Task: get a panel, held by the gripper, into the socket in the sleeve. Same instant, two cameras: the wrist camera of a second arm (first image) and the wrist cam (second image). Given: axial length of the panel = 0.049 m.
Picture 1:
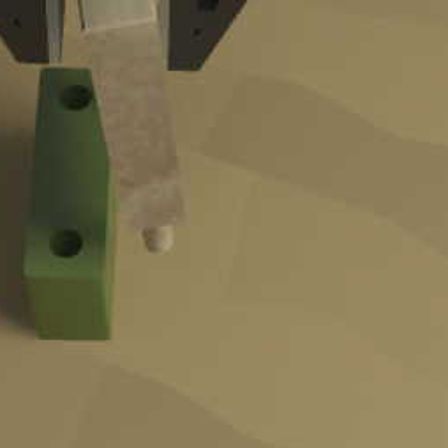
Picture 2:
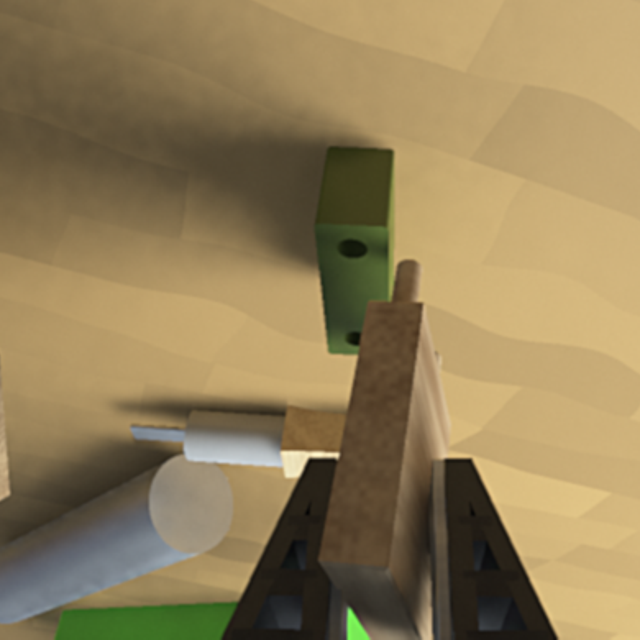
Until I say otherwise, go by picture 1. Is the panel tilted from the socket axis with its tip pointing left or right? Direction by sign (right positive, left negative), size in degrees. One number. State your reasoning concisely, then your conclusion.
Tip at (147, 169)
30 mm back along its center line: (120, 21)
If it were straight, that would be at (138, 21)
The difference has a component of 17.7 px left
At about 7.74 px/mm, that's 17.7 / 7.74 = 2.3 mm
Its rear end leans asin(2.3 / 30) = 4° that way, so its tip points right
Answer: 4
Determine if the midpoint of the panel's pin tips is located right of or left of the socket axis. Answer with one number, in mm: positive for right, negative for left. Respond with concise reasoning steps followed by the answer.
Tip at (147, 169), socket at (70, 168)
Gap along the axis ≈ 1.6 mm
Pushed straight in, it lands at (147, 176)
Its miss has a component of 75.6 px right
Scale that way ≈ 6.61 px/mm
Offset = 75.6 / 6.61 = 11.4 mm
Answer: 11.4
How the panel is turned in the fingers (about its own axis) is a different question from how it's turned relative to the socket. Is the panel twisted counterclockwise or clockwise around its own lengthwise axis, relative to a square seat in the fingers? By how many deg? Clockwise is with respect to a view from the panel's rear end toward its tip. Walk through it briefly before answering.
Across its tip, its midline runs from (133, 171) to (160, 167)
Square in the fingers, that would run from (133, 170) to (160, 169)
So it's rolled about 9° counterclockwise
Answer: counterclockwise, 9 deg
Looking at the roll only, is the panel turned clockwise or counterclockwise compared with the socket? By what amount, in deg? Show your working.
Across its tip, its midline runs from (133, 171) to (160, 167)
Matched to the socket, that would run from (133, 170) to (160, 169)
So it's rolled about 9° counterclockwise
Answer: counterclockwise, 9 deg
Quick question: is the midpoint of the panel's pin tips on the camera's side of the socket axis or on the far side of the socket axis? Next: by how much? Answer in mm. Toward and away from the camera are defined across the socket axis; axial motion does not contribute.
camera's side, 2.7 mm
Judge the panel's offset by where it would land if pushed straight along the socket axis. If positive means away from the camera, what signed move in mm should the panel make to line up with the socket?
+2.7 mm
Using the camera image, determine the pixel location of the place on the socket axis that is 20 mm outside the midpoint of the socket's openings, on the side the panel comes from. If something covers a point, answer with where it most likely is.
(57, 75)
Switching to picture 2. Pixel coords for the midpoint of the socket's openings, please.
(355, 297)
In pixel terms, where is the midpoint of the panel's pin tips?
(421, 312)
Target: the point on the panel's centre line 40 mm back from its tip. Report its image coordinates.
(389, 548)
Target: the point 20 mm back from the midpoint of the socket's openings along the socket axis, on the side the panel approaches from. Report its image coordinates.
(343, 400)
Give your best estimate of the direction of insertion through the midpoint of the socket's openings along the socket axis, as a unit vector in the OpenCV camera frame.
[0.07, -0.74, 0.67]
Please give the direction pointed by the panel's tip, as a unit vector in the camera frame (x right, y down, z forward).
[0.14, -0.74, 0.66]
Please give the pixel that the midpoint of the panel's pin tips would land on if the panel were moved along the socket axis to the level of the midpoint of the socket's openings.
(421, 305)
